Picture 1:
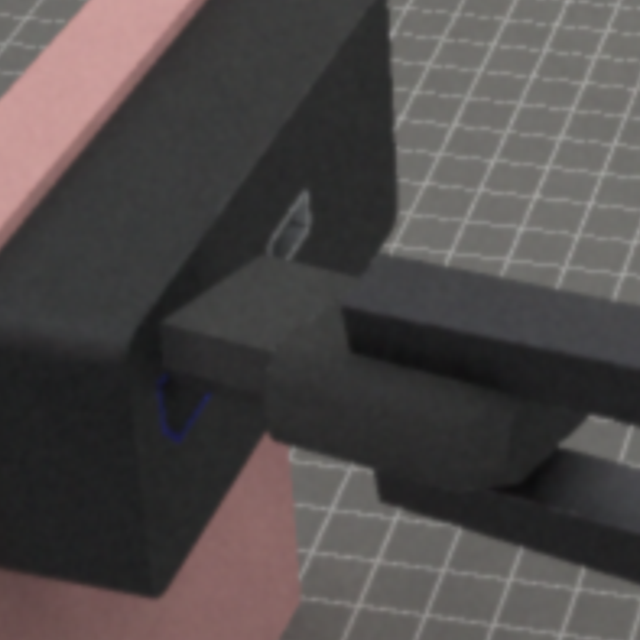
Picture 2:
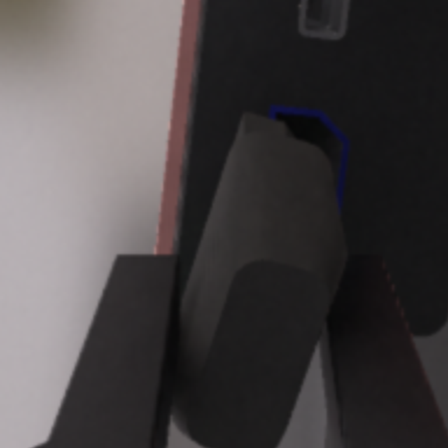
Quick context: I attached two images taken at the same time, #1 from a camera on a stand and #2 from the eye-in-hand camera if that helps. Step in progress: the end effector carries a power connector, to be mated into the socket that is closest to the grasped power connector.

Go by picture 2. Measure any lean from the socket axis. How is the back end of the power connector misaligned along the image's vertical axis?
Tilted down
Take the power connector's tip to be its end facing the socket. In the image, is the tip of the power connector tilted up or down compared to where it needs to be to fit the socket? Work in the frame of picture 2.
up
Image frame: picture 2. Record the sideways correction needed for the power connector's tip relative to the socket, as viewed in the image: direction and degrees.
Left, 3°
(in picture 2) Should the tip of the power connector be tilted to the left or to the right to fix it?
The tip should be tilted to the left.
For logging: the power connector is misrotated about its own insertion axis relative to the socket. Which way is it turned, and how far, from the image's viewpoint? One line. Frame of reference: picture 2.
clockwise 10 degrees
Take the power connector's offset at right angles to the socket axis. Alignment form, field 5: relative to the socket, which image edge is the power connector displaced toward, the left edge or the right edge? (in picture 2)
Left edge
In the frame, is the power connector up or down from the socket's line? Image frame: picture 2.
It's up from the line in the frame.
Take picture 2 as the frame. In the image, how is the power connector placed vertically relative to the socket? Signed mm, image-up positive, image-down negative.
+1 mm
